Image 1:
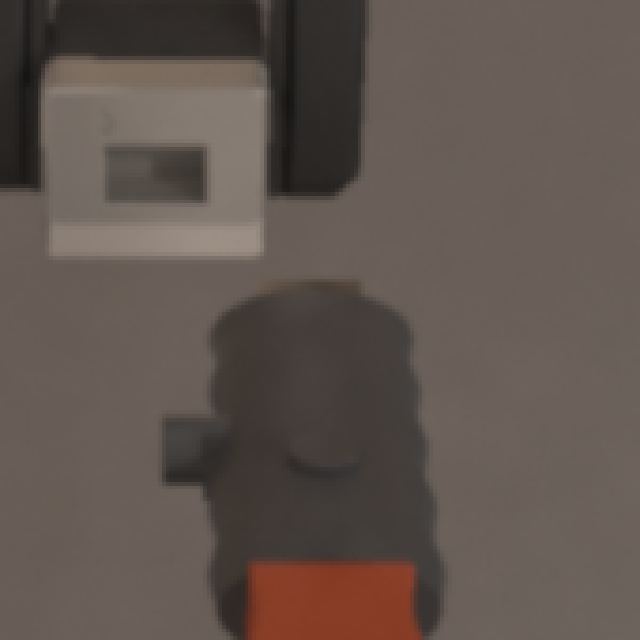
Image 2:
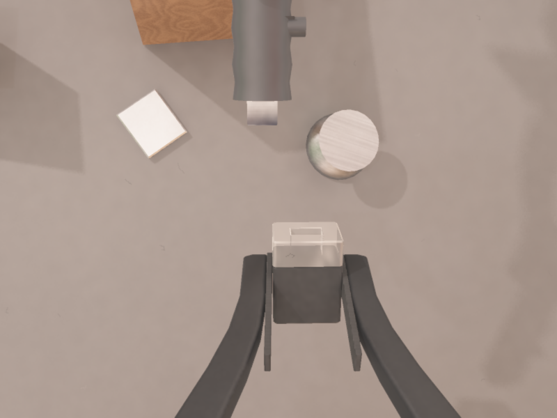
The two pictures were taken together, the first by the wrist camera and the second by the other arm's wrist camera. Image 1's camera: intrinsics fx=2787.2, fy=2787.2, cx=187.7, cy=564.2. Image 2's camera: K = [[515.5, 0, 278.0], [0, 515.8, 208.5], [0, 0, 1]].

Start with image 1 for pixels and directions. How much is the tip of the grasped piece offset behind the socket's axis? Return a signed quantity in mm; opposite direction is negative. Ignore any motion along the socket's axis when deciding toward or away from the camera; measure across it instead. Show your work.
Image 1: tip at (308, 304), socket at (155, 176)
Image 2: tip at (262, 124), socket at (306, 231)
Let g be the gap along the axis, d the offset away from image 1's camera, and s the offset to the right in image 1
s ≈ 11.4 mm
In image 1 it looks 8.7 mm out along the axis: 0.37 g + 0.93 d - 0.06 s = 8.7
In image 2 it looks 26.0 mm out along the axis: 0.93 g + 0.36 d - 0.04 s = 26.0
Solving: g = 29.0 mm, d = -1.5 mm
Answer: -1.5
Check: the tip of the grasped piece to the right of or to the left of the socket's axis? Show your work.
Tip at (308, 304), socket at (155, 176)
Gap along the axis ≈ 28.9 mm
Pushed straight in, it lands at (295, 155)
Its miss has a component of 140.8 px to the right
Scale that way ≈ 12.39 px/mm
Offset = 140.8 / 12.39 = 11.4 mm
Answer: right
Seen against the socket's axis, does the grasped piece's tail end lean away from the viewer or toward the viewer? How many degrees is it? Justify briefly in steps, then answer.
If it were straight, the grasped piece would be seen about 25° from end-on
It's seen about 25° from end-on
Its tail end leans 25 - 25 = 0°
Answer: 0°
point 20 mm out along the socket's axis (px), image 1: (152, 277)
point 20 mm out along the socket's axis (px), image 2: (307, 157)
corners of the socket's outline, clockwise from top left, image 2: (290, 228), (321, 227), (322, 234), (291, 234)
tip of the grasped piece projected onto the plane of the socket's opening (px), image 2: (263, 234)
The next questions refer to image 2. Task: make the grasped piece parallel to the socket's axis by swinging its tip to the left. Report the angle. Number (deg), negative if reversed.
0
